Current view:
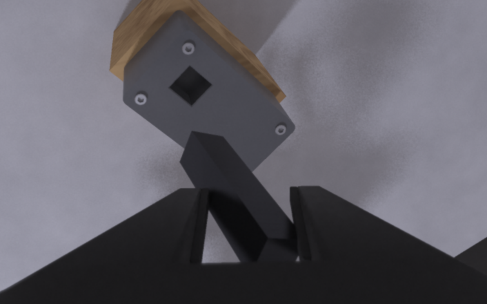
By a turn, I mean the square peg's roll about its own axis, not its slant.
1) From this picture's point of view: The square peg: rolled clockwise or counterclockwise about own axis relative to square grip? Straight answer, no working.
clockwise
